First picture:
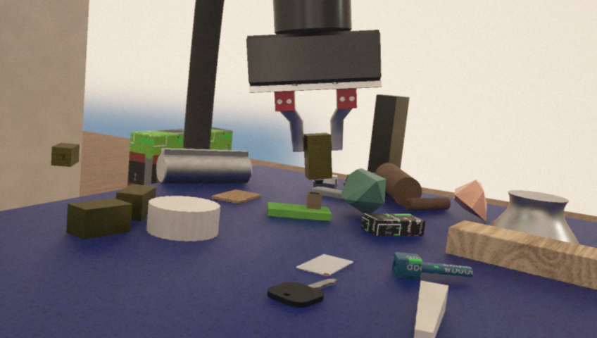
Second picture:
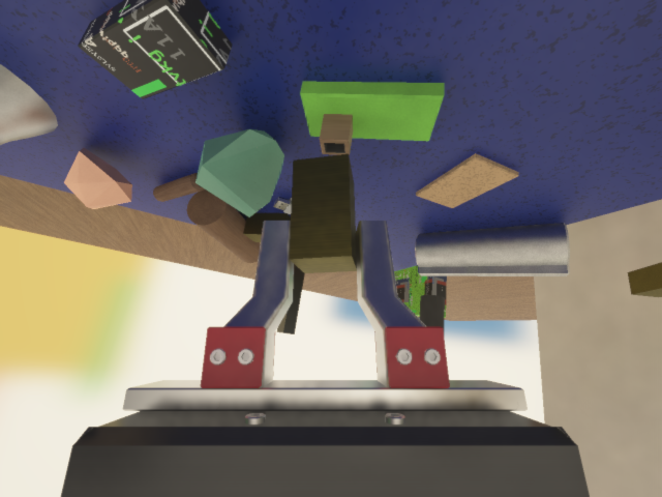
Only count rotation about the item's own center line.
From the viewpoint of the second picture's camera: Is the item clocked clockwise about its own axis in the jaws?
no
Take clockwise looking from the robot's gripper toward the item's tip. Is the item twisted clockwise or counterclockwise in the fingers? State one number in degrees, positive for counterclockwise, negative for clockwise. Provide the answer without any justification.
11
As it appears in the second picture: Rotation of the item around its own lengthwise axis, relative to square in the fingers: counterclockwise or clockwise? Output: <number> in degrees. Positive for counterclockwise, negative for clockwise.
11
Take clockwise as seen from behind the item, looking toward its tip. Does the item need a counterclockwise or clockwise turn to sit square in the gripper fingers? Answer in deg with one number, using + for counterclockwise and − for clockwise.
-11
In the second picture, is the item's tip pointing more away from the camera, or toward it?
away
